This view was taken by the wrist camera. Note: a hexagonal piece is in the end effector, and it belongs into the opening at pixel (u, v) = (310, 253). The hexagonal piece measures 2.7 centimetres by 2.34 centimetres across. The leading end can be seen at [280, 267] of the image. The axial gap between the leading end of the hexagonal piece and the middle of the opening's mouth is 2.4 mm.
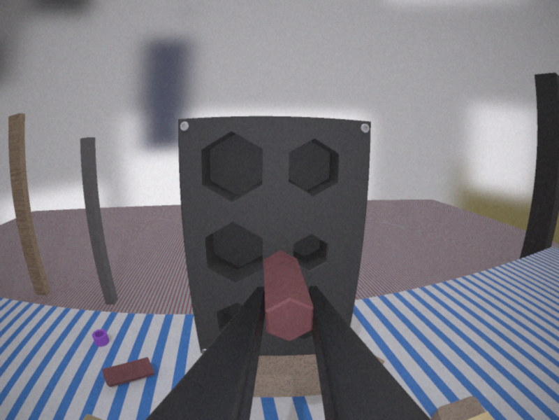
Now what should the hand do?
Shift the hexagonal piece 23.3 mm right and 3.9 mm toward the camera. Then push it straight in.

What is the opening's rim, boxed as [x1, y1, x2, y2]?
[293, 236, 327, 269]

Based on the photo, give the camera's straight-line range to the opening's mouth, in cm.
19.2 cm

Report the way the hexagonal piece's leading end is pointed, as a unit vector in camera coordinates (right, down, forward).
[-0.05, -0.20, 0.98]

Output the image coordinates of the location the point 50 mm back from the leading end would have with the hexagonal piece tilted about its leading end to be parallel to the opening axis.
[284, 305]

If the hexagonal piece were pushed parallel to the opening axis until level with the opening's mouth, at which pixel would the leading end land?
[280, 265]
